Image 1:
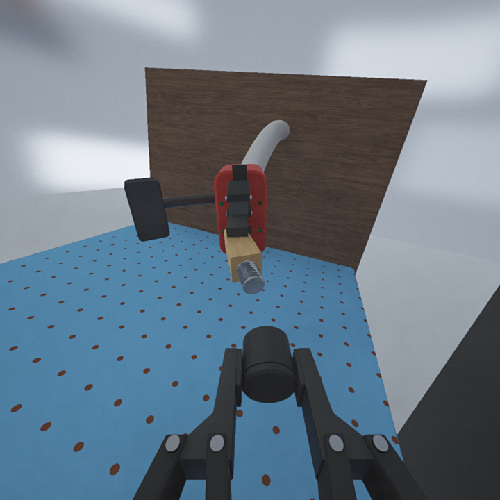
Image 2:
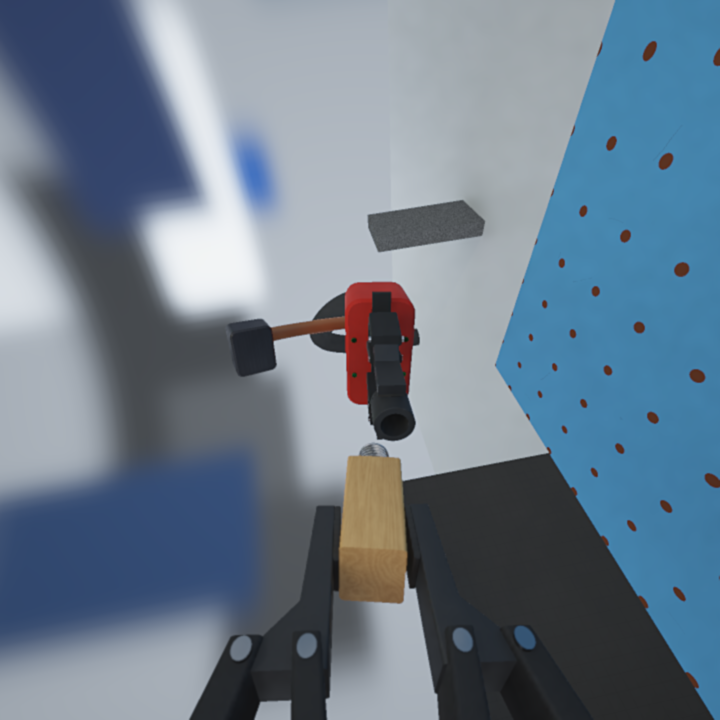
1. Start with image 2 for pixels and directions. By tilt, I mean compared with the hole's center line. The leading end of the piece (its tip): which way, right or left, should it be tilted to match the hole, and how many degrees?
Left, 3°
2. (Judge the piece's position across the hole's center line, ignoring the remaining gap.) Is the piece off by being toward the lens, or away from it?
Toward the lens, 8.7 mm.
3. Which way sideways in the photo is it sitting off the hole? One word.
left
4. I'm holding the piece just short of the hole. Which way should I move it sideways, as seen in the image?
Right.
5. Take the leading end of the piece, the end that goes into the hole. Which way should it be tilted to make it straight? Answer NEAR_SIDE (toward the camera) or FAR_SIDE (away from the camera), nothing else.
NEAR_SIDE
